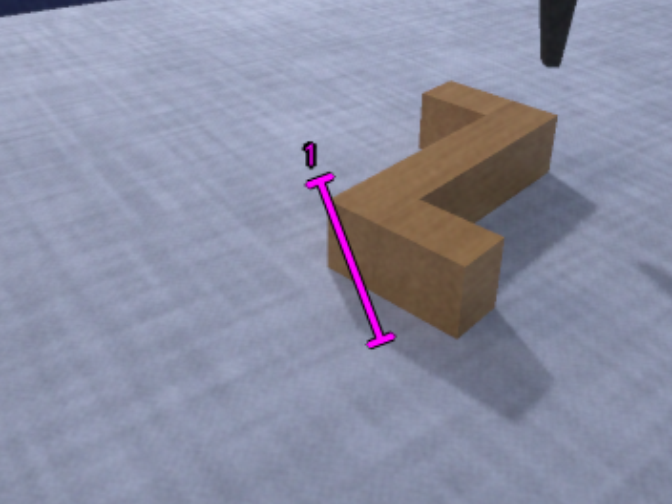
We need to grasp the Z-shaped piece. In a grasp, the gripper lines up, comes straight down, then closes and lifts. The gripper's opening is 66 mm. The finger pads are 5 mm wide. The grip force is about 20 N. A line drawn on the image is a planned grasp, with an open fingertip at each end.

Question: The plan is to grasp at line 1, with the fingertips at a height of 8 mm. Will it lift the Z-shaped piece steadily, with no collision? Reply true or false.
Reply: false
